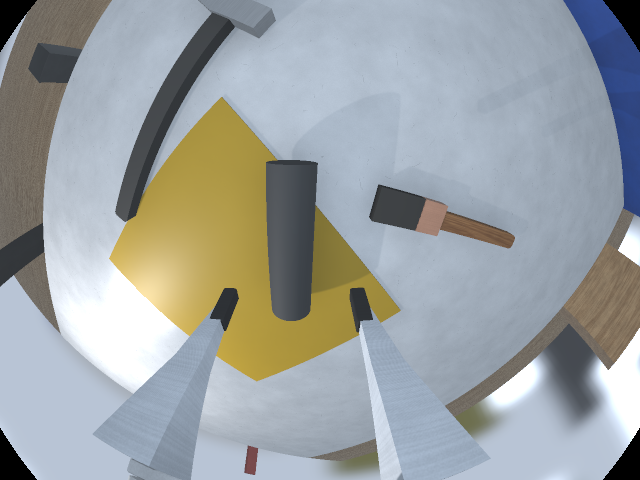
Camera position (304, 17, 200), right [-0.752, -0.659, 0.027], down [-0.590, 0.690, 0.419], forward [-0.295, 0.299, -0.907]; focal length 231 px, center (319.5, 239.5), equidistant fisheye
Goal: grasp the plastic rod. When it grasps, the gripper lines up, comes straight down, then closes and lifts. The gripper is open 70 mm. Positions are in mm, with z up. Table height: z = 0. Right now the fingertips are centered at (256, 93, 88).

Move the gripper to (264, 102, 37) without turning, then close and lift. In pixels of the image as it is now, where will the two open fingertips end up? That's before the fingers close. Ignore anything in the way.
(241, 257) and (326, 256)

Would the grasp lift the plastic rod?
No

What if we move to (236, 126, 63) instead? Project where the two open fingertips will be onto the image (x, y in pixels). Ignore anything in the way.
(246, 310) and (332, 311)

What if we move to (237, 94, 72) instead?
(265, 295) and (364, 293)
